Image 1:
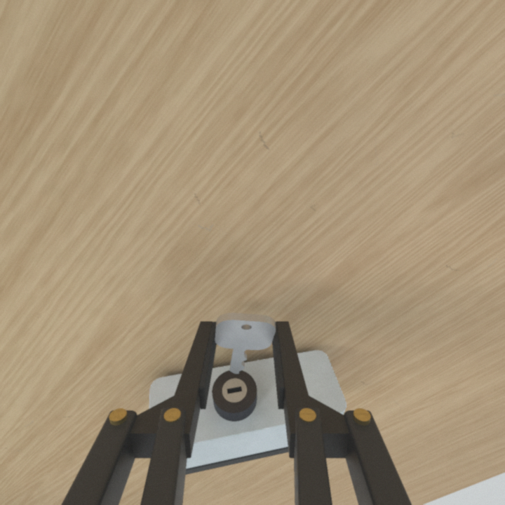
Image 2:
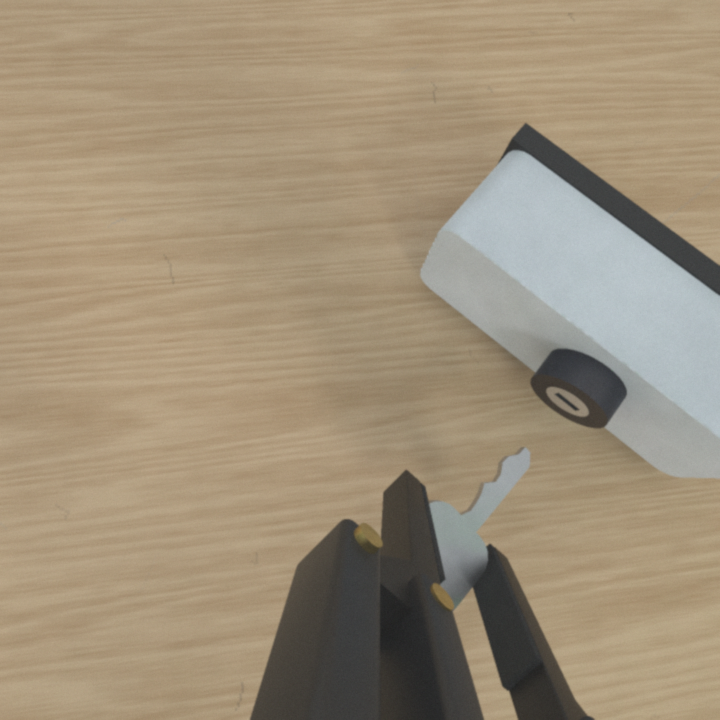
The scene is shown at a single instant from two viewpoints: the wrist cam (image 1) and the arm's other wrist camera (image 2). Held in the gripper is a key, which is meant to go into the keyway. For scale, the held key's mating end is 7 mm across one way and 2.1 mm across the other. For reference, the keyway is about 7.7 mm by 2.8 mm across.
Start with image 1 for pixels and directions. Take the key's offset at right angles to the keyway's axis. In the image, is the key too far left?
No
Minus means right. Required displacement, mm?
1.7 mm
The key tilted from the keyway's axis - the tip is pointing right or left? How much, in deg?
6 degrees left
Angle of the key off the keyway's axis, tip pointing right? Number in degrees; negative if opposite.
-6
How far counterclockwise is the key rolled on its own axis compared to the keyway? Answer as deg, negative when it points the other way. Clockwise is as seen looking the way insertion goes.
-11
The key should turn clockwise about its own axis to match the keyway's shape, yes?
No
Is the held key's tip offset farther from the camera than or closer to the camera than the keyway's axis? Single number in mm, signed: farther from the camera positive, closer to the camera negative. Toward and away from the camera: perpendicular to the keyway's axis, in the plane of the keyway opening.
-0.3
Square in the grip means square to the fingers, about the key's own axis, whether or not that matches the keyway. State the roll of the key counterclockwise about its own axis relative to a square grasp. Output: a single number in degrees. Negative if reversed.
0
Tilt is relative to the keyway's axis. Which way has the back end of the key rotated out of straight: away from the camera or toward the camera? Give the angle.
Toward the camera, 7°
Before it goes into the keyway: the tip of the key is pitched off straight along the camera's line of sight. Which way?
Away from the lens
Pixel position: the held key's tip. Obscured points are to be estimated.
(236,371)
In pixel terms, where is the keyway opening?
(234,390)
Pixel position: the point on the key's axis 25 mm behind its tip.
(241,348)
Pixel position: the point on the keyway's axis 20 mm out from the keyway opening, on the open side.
(233,370)
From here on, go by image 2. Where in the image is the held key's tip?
(525,449)
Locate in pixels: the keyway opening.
(567,401)
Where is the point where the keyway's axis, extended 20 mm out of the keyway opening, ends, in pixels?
(528,455)
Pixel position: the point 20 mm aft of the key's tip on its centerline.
(481,502)
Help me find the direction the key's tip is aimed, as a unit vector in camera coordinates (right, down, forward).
[0.70, -0.64, 0.32]
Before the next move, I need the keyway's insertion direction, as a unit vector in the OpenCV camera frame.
[0.64, -0.74, 0.21]
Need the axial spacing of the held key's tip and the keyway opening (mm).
19.2
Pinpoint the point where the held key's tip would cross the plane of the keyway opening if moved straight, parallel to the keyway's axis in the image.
(563,397)
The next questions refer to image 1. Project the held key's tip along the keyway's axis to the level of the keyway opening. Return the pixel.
(237,390)
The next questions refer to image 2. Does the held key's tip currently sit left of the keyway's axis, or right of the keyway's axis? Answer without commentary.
Left
